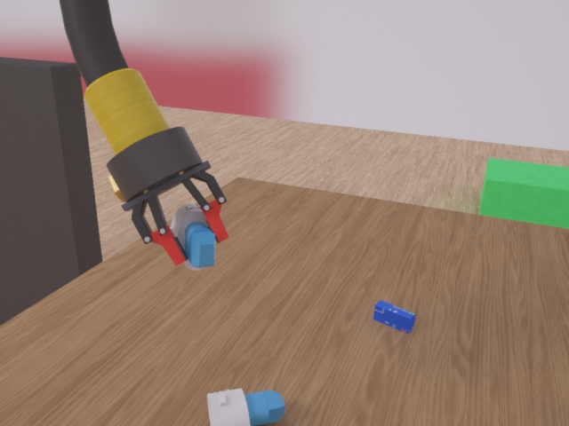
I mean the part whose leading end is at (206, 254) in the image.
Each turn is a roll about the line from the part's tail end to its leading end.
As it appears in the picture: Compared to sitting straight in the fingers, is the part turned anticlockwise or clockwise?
clockwise

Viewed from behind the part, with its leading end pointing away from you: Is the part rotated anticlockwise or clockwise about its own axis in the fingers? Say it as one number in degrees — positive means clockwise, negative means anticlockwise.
-29

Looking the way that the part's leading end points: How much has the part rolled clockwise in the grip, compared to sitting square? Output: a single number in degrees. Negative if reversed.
-29

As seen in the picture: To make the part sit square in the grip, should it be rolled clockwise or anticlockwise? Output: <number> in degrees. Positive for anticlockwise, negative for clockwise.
29
